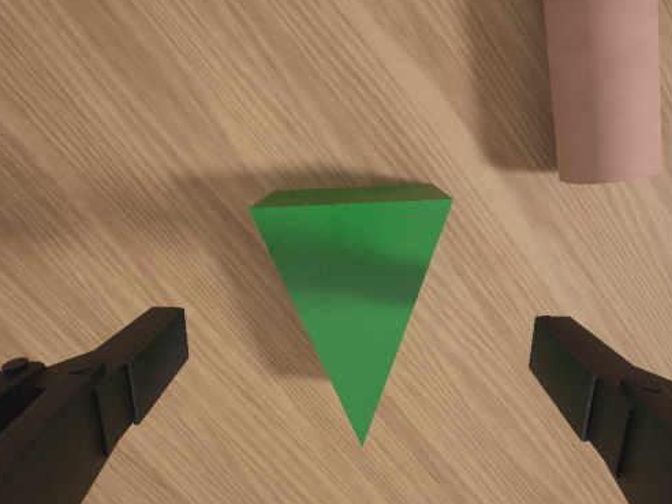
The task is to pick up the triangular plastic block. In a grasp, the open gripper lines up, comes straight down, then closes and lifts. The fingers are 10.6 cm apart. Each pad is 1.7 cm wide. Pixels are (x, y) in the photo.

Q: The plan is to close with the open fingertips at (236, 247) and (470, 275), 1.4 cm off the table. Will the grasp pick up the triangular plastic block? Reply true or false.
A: true
